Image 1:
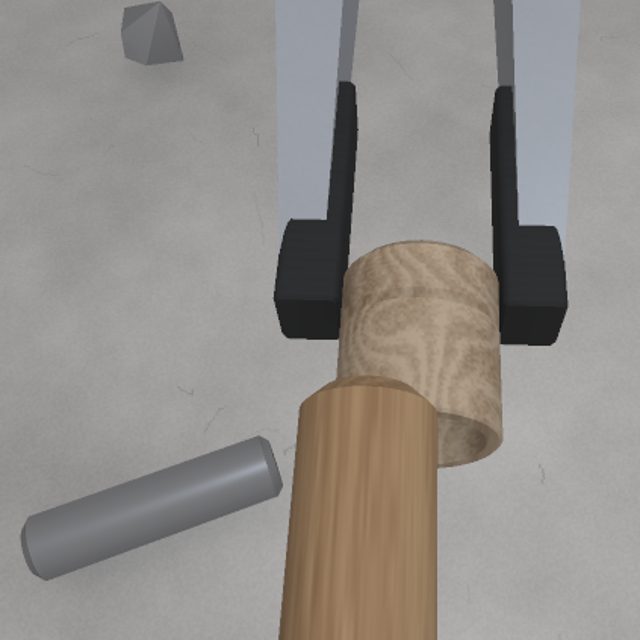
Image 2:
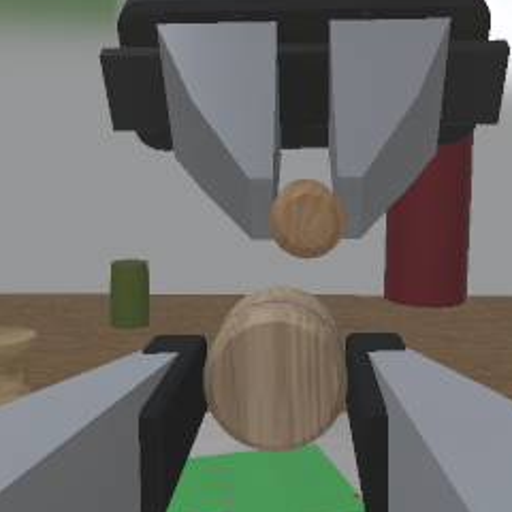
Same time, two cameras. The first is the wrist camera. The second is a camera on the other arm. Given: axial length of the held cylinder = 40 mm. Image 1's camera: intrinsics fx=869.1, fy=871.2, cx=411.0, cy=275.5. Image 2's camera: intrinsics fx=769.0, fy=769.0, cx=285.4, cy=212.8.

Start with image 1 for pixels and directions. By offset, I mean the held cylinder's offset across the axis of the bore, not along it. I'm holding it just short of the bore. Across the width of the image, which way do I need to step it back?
To the right.

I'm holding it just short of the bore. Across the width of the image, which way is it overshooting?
To the left.

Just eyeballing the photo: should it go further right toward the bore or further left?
It should go further right.

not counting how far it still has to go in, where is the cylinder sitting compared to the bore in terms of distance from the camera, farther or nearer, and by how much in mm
nearer, 22 mm

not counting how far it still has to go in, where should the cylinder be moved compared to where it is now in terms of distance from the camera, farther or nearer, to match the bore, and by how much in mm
farther, 22 mm
